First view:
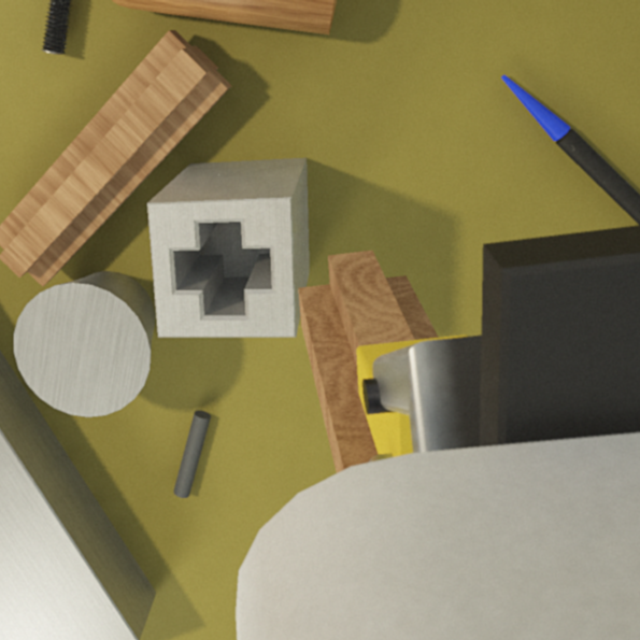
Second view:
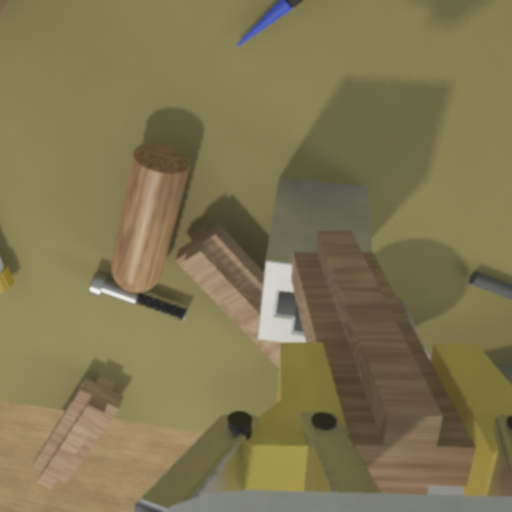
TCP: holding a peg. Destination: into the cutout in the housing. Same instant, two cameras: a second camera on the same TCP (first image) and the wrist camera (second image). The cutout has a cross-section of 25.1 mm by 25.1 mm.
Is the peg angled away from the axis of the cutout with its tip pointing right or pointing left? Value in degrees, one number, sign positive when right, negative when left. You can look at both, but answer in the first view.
-11.5

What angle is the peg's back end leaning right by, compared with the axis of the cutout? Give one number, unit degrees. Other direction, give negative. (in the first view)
11.5

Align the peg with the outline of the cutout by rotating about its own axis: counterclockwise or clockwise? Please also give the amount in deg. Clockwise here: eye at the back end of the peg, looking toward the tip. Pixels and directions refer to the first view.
2.8° clockwise

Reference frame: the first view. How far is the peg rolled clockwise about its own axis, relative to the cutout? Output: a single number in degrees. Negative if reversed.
-2.8

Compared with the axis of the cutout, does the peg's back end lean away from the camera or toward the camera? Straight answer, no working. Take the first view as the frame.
Away

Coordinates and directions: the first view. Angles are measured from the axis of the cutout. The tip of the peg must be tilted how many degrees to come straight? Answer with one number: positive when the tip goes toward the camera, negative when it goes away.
-5.4°

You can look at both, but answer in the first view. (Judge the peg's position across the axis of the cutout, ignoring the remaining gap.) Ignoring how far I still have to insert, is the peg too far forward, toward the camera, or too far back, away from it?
It's too far forward.

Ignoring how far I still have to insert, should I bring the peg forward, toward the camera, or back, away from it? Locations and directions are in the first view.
I should bring it back.
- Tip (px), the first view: (352, 301)
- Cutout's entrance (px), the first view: (221, 270)
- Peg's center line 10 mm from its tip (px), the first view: (360, 320)
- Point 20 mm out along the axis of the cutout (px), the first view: (209, 293)
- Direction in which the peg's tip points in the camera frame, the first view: [0.07, -0.45, 0.89]
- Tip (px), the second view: (331, 266)
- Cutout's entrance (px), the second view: (312, 308)
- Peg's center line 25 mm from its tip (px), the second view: (346, 305)
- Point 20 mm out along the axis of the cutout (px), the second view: (310, 344)
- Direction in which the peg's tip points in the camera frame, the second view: [0.07, -0.45, 0.89]
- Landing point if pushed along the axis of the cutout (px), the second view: (331, 232)
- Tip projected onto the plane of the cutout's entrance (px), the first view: (353, 276)
